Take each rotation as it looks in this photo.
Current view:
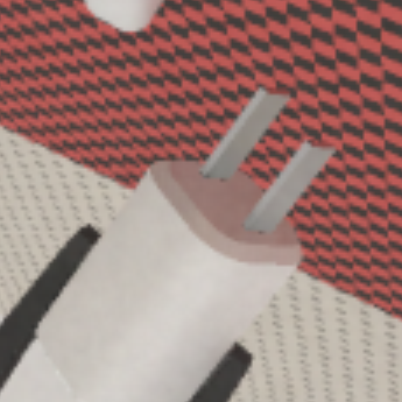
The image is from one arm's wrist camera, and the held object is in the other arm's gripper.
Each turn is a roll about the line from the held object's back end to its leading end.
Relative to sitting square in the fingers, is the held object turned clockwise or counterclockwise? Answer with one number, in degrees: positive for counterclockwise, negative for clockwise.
-28
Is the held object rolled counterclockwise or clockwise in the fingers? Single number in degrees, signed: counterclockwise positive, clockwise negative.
-28
